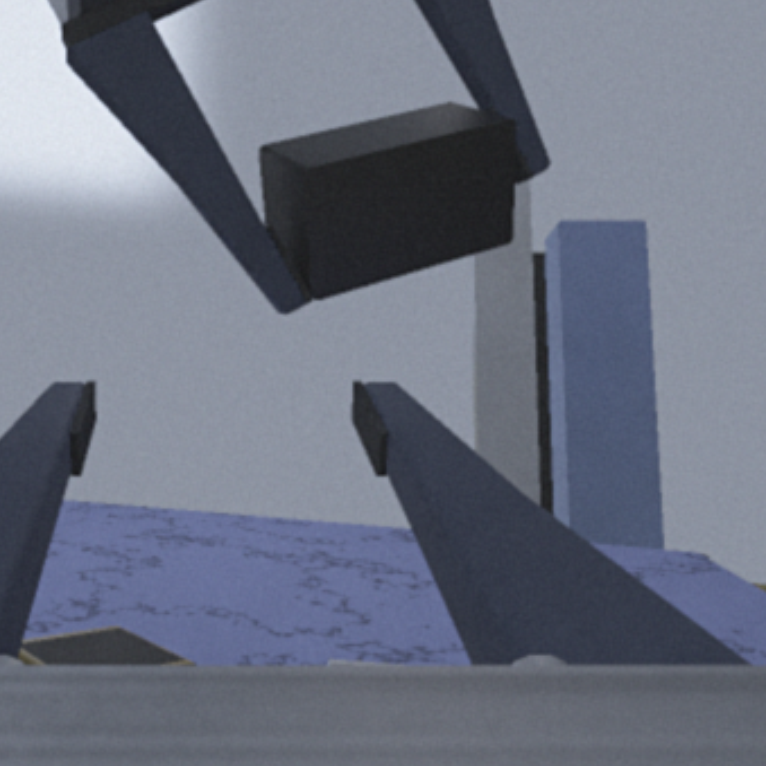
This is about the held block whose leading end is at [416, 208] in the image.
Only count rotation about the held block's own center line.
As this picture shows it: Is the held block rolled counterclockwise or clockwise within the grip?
Clockwise

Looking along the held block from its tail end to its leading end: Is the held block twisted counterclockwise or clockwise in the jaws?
Counterclockwise

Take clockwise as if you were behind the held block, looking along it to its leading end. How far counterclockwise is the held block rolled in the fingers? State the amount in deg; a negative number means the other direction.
14.9

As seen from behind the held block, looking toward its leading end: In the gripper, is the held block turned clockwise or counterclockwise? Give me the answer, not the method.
Counterclockwise
